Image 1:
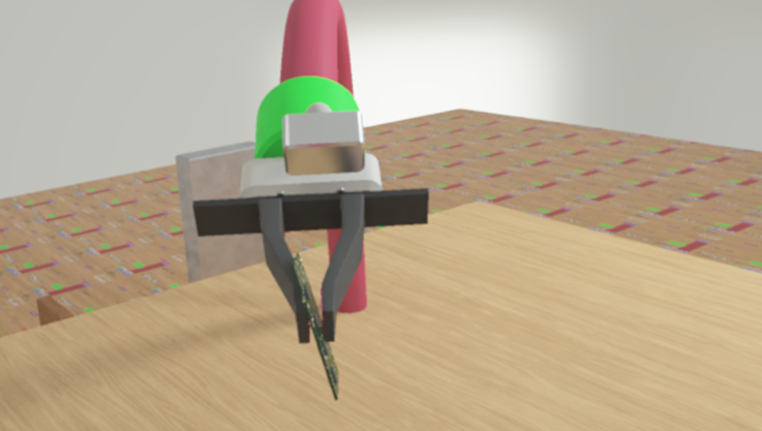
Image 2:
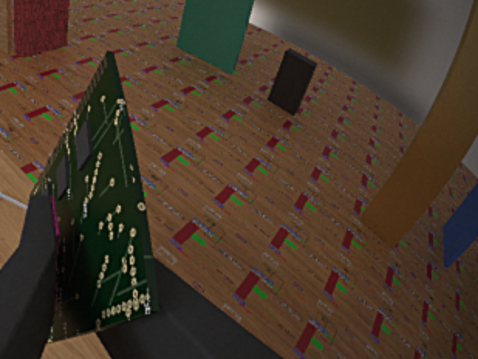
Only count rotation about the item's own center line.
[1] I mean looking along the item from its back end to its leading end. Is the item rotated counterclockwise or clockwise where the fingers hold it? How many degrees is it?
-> 14.8° clockwise
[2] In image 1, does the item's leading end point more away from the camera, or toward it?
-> Toward
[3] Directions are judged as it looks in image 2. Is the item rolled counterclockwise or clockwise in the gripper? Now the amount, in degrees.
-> 14.8° clockwise
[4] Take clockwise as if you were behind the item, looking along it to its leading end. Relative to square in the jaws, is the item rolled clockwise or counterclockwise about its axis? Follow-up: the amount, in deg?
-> 14.8° clockwise
